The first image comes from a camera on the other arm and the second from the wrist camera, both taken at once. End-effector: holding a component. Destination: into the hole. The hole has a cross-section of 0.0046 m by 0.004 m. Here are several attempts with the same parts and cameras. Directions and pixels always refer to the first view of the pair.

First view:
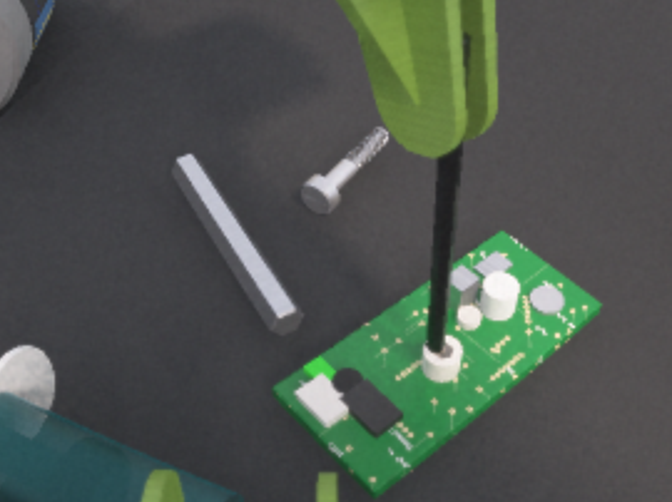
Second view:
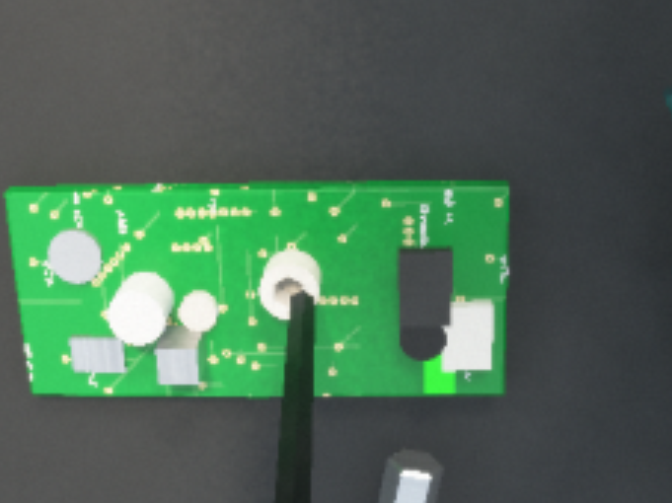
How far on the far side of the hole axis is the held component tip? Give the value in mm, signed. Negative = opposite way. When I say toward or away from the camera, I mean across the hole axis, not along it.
-1.3
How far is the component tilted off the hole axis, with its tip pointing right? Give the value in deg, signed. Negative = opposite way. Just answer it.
+2
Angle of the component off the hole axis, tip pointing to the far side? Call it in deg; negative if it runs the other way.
+2
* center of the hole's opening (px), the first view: (442, 350)
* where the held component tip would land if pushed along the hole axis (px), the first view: (434, 354)
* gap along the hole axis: 2.5 mm

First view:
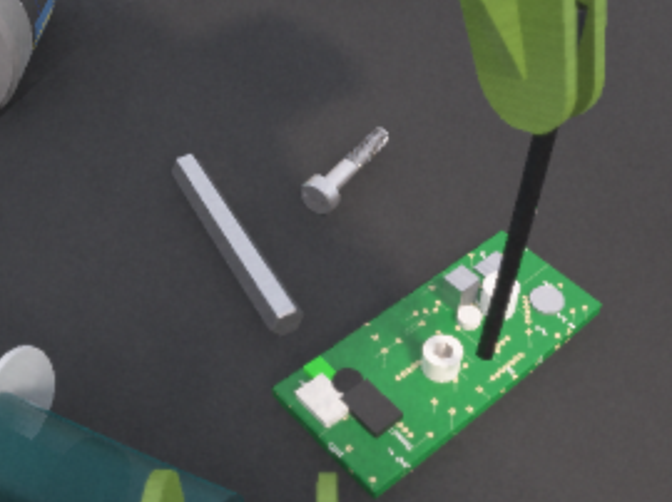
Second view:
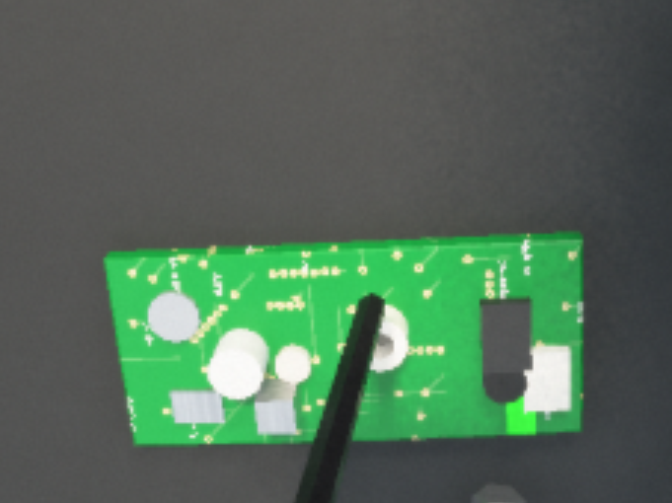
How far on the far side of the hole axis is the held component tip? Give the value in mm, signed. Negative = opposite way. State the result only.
-6.1
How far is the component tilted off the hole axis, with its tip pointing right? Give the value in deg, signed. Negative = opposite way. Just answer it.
-3
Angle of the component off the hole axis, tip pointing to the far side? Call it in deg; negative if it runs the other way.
-2
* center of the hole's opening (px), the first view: (442, 350)
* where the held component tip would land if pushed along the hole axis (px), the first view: (478, 382)
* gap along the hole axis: 9.2 mm

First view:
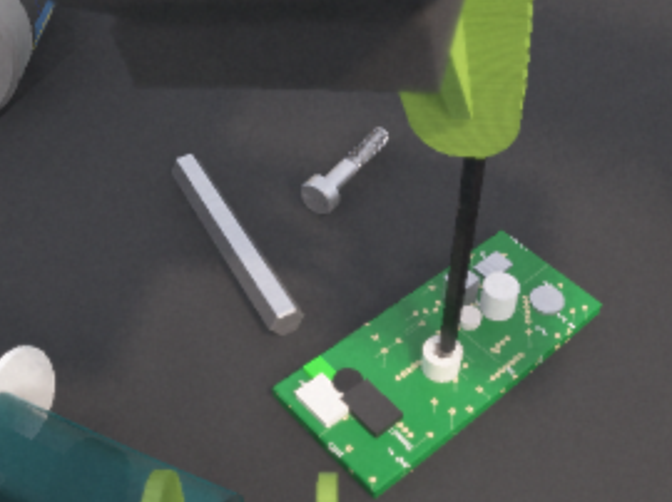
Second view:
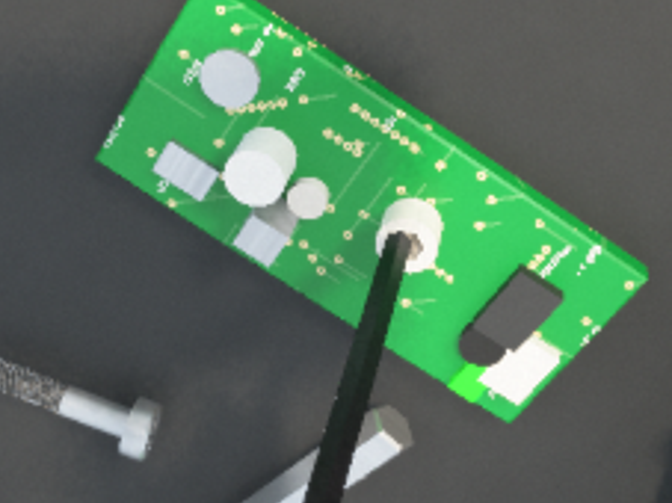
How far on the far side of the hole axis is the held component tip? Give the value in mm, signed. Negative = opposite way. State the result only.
+0.9
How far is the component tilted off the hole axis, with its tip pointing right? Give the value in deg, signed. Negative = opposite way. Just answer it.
0
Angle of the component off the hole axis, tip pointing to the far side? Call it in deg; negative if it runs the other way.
0
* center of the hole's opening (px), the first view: (442, 350)
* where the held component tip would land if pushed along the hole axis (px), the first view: (446, 347)
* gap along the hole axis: 0.1 mm

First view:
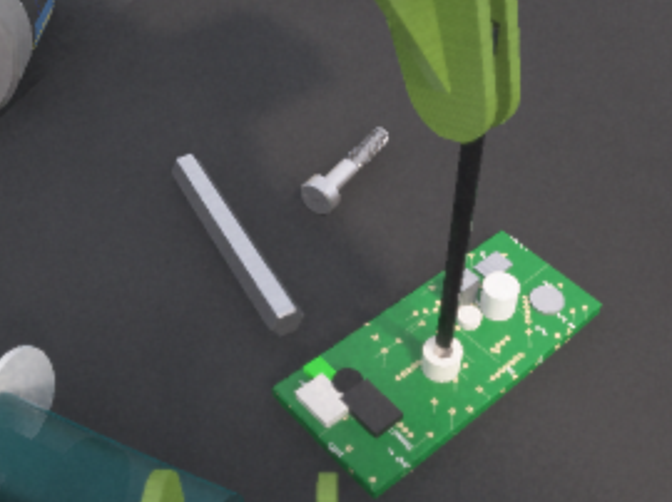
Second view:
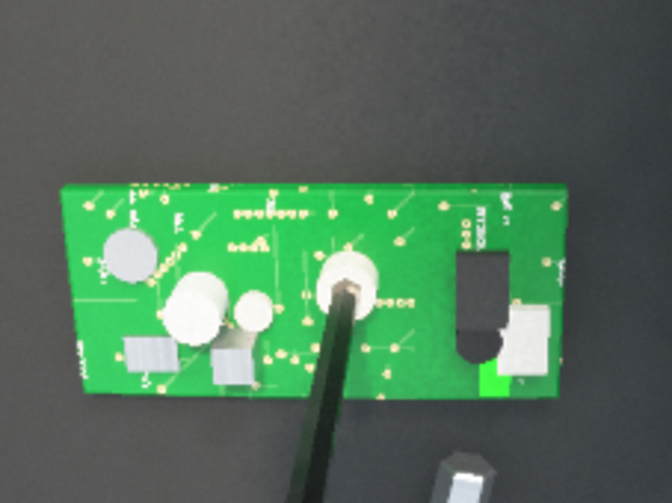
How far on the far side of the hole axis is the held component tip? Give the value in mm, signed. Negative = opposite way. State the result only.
0.0
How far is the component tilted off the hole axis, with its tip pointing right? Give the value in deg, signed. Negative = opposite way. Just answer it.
0
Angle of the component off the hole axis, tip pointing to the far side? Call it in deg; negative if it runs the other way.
0
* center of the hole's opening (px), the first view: (442, 350)
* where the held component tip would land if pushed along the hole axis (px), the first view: (442, 350)
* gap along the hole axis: 2.4 mm

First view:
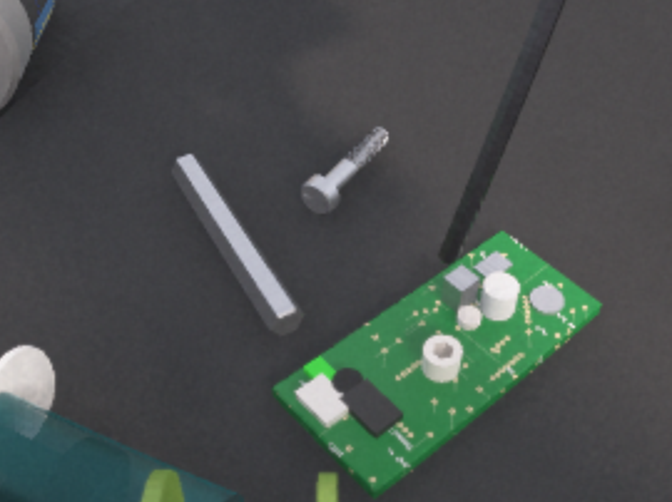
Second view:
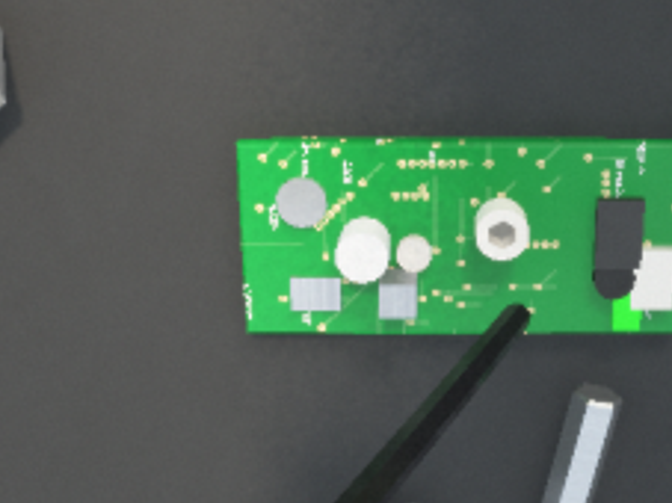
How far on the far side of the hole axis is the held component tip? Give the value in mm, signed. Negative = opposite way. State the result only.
+0.4
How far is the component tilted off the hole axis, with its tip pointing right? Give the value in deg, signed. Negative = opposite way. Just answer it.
-13
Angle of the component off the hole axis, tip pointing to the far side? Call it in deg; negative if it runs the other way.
-17
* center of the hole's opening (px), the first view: (442, 350)
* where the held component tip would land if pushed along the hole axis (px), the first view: (435, 347)
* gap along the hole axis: 25.7 mm

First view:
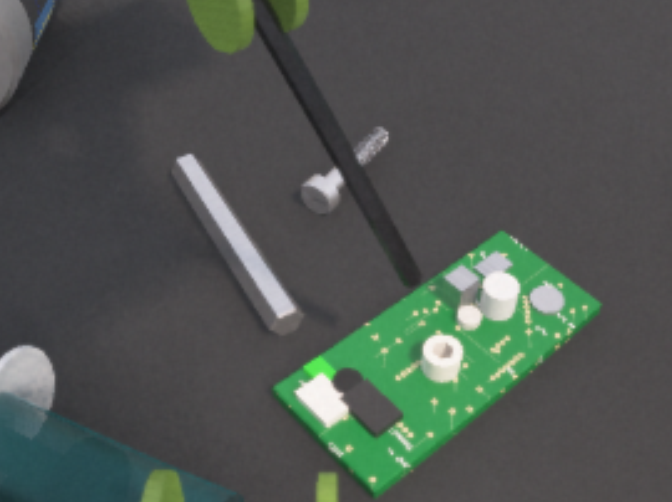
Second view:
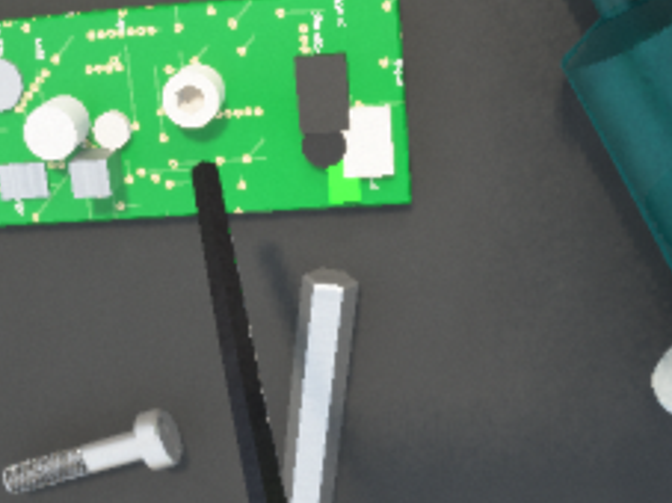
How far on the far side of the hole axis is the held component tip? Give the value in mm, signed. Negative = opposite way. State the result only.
-1.8
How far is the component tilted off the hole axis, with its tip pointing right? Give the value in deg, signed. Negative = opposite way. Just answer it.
+27
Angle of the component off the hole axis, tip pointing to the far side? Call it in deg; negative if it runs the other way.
-4
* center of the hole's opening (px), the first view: (442, 350)
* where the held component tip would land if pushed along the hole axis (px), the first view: (406, 353)
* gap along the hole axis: 21.4 mm
